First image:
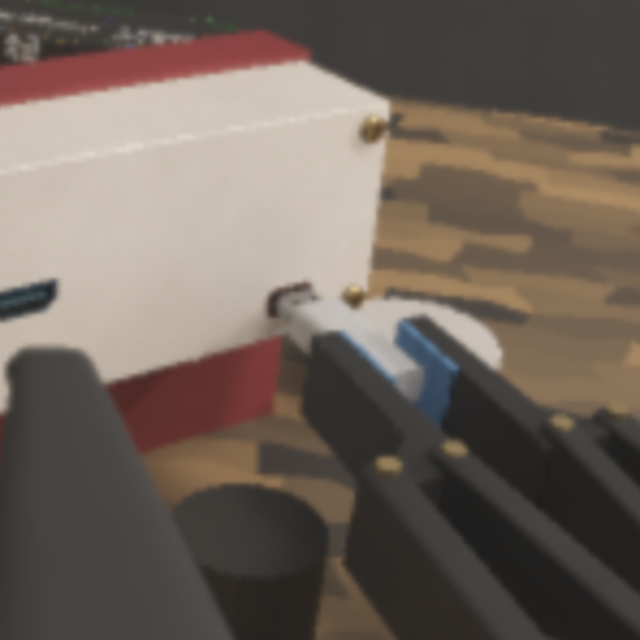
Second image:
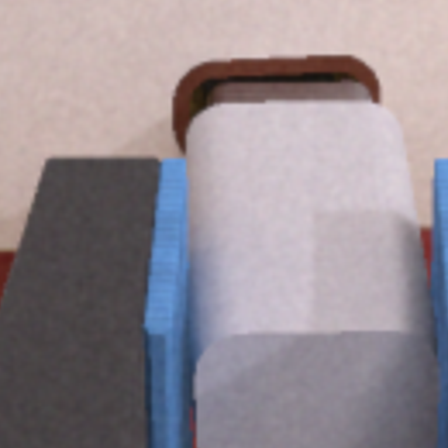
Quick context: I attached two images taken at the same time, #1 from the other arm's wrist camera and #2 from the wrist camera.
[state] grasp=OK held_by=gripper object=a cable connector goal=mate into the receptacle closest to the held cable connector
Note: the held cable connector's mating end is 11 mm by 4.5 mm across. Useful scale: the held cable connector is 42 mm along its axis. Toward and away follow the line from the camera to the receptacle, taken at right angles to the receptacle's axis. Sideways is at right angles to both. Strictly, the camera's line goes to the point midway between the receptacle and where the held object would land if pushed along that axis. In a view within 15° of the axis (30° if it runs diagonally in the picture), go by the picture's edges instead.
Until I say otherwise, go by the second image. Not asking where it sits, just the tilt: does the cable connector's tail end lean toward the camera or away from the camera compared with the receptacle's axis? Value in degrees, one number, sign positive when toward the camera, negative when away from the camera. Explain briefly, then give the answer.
Leading end at (288, 113)
30 mm back along its center line: (308, 313)
If it were straight, that would be at (353, 289)
The difference has a component of 8.1 px away from the camera
At about 15.87 px/mm, that's 8.1 / 15.87 = 0.5 mm
Its tail end leans asin(0.5 / 30) = 1° that way, so its leading end points toward the camera
Answer: -1
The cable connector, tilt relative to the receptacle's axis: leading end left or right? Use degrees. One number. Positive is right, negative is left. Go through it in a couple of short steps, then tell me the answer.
Leading end at (288, 113)
30 mm back along its center line: (308, 313)
If it were straight, that would be at (353, 289)
The difference has a component of 51.1 px left
At about 17.43 px/mm, that's 51.1 / 17.43 = 2.9 mm
Its tail end leans asin(2.9 / 30) = 6° that way, so its leading end points right
Answer: +6
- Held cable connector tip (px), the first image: (293, 299)
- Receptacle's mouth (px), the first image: (289, 299)
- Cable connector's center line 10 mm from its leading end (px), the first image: (317, 320)
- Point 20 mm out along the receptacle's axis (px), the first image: (343, 335)
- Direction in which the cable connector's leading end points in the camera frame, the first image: [-0.46, -0.51, 0.73]
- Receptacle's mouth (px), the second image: (277, 111)
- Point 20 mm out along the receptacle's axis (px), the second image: (317, 222)
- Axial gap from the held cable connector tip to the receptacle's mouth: 0.7 mm
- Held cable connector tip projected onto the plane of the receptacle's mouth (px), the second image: (287, 109)
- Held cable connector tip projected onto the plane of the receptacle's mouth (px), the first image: (291, 298)
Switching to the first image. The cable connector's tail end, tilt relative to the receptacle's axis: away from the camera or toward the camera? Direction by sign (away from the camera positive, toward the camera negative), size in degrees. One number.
-2
